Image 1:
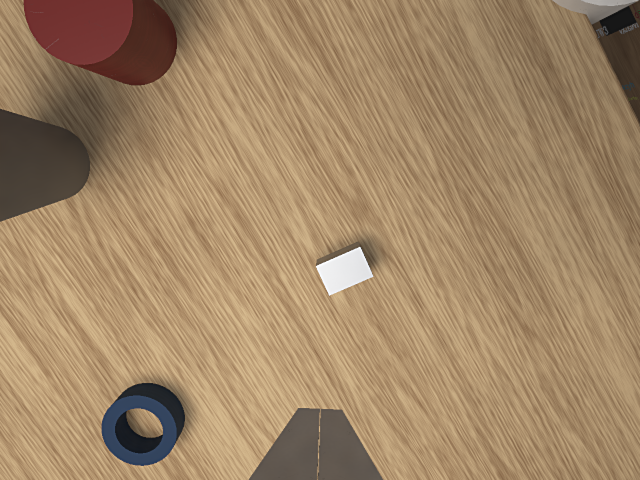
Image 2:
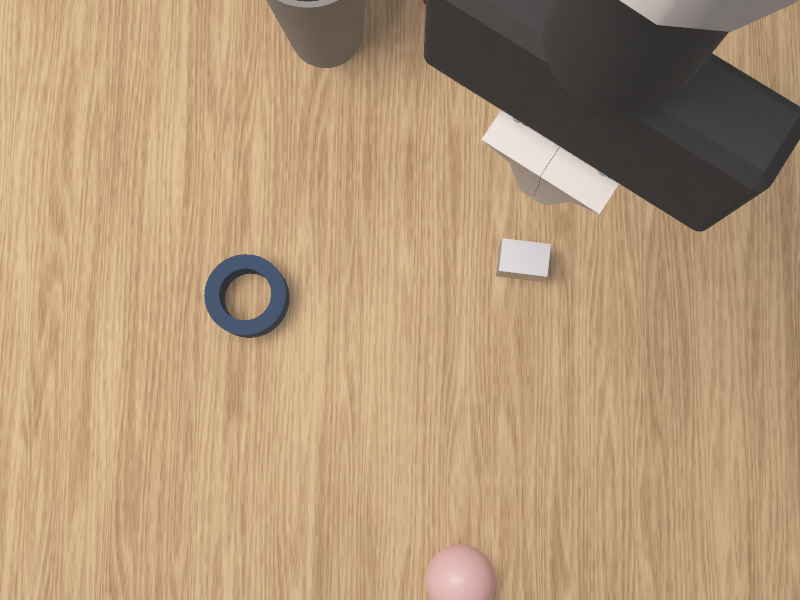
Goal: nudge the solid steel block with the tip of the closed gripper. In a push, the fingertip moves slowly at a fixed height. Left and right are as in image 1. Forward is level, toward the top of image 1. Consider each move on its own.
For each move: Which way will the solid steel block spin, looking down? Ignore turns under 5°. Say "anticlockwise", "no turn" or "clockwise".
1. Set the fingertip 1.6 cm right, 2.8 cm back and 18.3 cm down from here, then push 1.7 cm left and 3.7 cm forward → clockwise
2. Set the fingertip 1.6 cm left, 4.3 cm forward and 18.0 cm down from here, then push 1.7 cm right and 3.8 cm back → anticlockwise
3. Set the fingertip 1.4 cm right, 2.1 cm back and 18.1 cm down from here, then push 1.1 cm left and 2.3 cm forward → clockwise
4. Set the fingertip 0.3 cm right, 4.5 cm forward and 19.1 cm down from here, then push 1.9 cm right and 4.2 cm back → clockwise
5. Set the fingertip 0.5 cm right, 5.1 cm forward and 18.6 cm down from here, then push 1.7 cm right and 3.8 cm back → clockwise
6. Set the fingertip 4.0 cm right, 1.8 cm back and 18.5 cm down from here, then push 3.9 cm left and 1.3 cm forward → clockwise
